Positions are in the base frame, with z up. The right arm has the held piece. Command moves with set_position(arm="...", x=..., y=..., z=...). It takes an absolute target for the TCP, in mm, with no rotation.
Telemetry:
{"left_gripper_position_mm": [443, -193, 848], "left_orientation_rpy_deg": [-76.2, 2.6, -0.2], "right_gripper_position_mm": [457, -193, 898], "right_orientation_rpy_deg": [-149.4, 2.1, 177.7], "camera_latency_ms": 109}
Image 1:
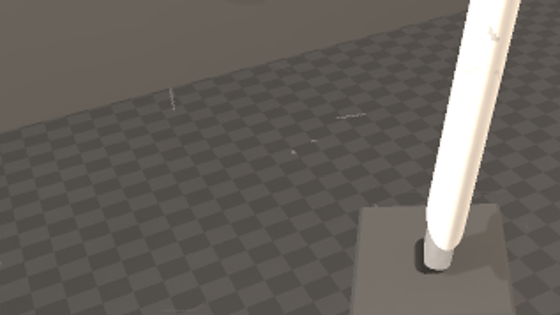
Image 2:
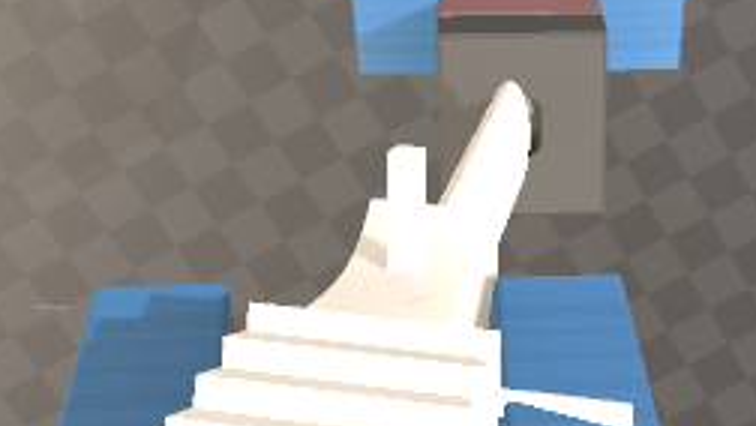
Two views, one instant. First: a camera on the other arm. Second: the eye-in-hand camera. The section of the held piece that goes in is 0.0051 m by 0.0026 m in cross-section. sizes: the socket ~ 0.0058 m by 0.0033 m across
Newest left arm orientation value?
[-76.2, 2.6, -0.2]
